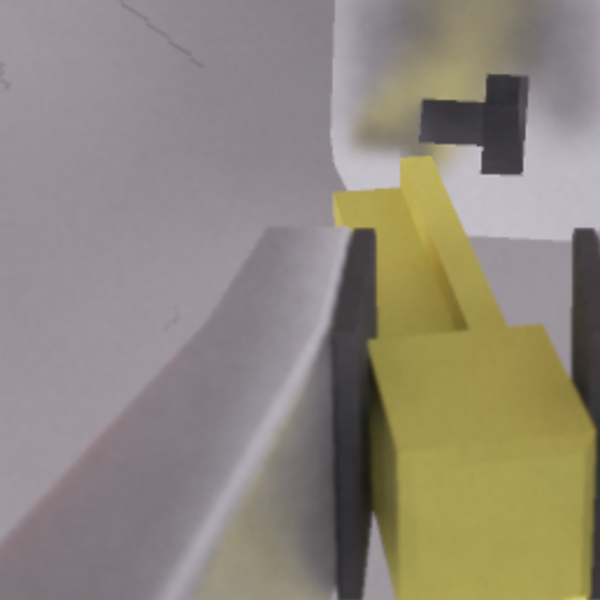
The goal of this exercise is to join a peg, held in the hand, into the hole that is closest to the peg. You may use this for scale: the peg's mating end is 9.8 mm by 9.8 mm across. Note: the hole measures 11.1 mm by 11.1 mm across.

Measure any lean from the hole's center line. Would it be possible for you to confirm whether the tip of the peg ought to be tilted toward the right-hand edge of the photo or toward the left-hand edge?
It ought to be tilted toward the right-hand edge.
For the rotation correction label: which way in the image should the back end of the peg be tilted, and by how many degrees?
Left, 12°
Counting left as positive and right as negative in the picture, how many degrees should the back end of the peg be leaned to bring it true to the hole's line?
12°
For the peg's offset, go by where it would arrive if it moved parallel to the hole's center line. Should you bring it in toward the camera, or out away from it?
In toward the camera
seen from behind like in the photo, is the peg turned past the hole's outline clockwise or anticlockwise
anticlockwise
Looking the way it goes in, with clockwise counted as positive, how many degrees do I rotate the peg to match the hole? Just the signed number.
+3
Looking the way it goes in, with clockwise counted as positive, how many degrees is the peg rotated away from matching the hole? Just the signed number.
-3
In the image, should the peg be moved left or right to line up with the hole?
Right
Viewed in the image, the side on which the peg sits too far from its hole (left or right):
Left
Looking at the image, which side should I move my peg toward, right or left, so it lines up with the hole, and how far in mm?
Right, 9 mm
